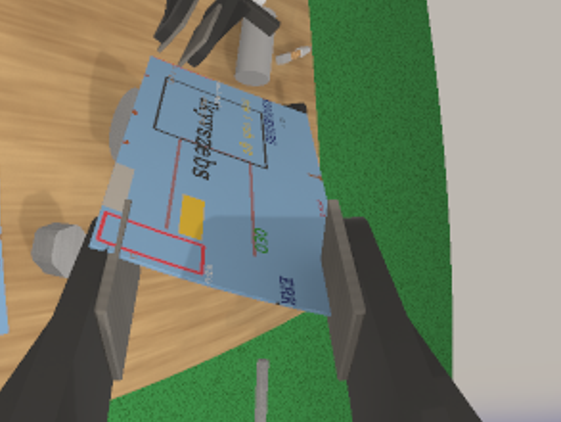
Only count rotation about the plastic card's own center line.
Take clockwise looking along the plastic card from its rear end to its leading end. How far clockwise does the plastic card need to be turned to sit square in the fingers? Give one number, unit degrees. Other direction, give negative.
-23

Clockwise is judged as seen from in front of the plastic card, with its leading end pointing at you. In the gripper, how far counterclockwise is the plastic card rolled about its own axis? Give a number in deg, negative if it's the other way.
23
